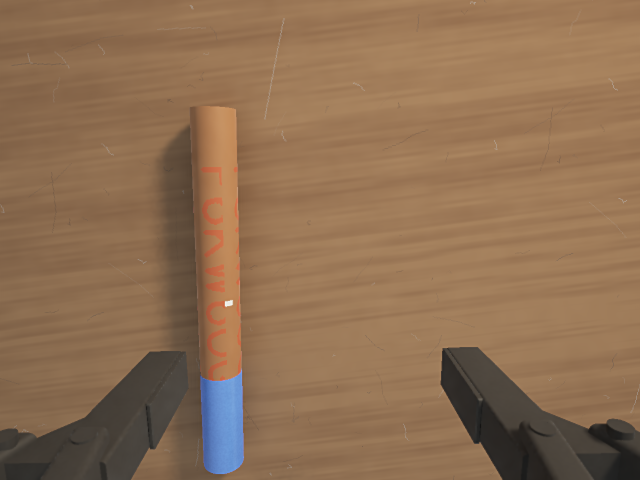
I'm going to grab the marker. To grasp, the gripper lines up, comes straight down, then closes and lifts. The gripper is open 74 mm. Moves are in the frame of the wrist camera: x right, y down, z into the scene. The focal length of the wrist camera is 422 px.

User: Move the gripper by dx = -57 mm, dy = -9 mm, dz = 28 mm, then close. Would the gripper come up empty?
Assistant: Yes

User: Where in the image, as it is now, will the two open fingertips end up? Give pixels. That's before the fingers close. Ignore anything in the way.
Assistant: (50, 321) and (258, 319)

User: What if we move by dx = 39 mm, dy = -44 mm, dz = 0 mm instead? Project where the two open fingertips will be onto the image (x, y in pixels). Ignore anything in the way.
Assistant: (321, 219) and (573, 217)

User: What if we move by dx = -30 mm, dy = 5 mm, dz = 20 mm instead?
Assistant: (118, 365) and (336, 362)

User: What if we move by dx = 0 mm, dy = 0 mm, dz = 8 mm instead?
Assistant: (195, 362) and (434, 358)

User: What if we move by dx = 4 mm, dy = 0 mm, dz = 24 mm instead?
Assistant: (220, 348) and (432, 345)

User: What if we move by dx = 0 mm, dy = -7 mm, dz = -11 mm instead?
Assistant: (174, 357) and (451, 353)

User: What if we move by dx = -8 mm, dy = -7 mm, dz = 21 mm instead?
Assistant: (183, 331) and (399, 328)

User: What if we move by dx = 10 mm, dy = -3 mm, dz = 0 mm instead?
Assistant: (222, 358) and (476, 354)

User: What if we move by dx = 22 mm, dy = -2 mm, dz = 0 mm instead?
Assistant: (261, 362) and (514, 358)
